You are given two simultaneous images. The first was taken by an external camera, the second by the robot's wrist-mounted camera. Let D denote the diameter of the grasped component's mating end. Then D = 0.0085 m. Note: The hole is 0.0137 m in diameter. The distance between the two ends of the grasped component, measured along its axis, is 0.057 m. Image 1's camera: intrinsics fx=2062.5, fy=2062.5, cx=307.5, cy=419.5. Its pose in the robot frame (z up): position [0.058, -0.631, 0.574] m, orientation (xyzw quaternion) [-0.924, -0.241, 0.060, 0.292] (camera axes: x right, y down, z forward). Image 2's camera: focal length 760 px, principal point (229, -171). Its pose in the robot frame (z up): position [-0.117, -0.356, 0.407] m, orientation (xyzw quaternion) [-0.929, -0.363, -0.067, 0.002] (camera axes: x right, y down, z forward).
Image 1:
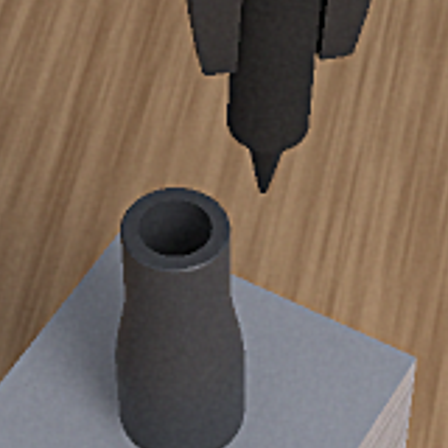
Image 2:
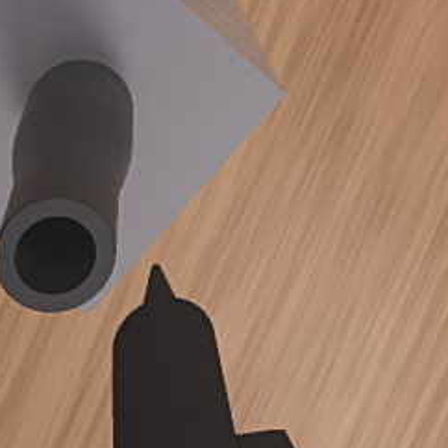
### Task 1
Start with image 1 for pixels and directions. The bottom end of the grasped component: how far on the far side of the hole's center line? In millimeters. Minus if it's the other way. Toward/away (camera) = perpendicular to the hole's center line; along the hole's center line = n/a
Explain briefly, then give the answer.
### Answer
Image 1: tip at (263, 189), hole at (175, 227)
Image 2: tip at (155, 268), hole at (55, 255)
Let g be the gap along the axis, d the offset away from image 1's camera, and s the offset to the right in image 1
s ≈ 16.3 mm
In image 1 it looks 6.6 mm out along the axis: 0.64 g + 0.77 d - 0.03 s = 6.6
In image 2 it looks 0.6 mm out along the axis: 0.53 g - 0.85 d + 0.04 s = 0.6
Solving: g = 6.3 mm, d = 4.0 mm
Final answer: +4.0

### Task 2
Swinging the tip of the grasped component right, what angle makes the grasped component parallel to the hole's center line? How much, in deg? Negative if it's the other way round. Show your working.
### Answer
Tip at (263, 189)
30 mm back along its center line: (271, 73)
If it were straight, that would be at (265, 74)
The difference has a component of 6.2 px right
At about 5.8 px/mm, that's 6.2 / 5.8 = 1.1 mm
Its back end leans asin(1.1 / 30) = 2° that way, so its tip points left
Final answer: +2

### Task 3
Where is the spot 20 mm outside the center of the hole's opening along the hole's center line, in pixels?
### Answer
(172, 155)

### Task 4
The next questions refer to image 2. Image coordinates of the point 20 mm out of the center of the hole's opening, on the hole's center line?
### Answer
(41, 339)

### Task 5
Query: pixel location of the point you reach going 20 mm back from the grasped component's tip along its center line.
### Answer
(165, 358)

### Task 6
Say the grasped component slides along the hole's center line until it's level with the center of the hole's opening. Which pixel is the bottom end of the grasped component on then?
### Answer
(154, 246)

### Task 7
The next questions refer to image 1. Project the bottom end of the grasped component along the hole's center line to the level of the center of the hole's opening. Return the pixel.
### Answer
(262, 211)
